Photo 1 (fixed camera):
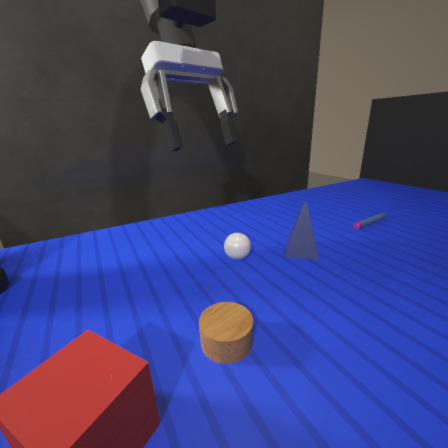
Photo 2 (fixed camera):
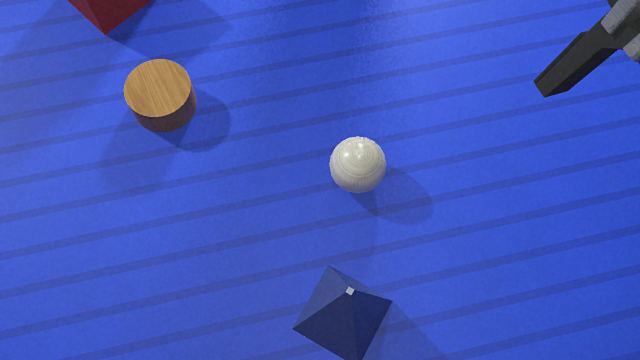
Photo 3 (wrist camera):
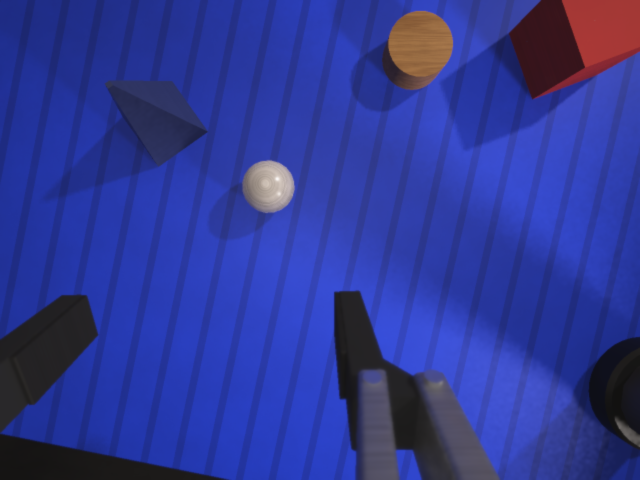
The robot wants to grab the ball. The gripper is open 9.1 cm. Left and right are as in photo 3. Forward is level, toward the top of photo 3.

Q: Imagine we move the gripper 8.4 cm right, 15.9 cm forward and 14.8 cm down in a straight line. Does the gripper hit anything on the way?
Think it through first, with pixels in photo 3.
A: Path of the gripper's tip: [214, 313] to [372, 68]
Height above the table: 16.1 cm to 1.3 cm
After 21.4 cm, a finger hits the wooden cylinder at [427, 75].
Answer: Yes
